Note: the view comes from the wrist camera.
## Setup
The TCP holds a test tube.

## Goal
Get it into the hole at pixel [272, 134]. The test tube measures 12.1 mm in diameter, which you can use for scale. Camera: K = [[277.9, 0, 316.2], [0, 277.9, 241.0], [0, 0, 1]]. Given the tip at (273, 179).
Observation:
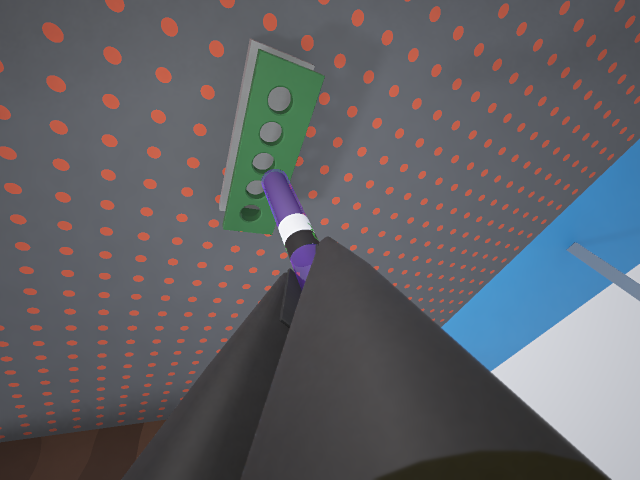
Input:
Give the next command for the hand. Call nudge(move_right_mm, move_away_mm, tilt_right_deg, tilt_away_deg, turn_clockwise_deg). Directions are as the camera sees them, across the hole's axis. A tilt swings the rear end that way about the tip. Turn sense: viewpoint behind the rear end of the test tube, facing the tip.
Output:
nudge(8.5, 5.3, -1, -8, 0)
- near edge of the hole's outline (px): (267, 123)
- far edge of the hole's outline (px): (276, 145)
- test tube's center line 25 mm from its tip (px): (289, 214)
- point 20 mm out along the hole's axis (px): (277, 146)
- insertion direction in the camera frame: [-0.29, -0.63, 0.72]
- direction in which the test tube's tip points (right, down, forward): [-0.34, -0.71, 0.62]
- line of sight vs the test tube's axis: 37 degrees
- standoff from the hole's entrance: 62.5 mm
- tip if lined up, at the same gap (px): (294, 181)
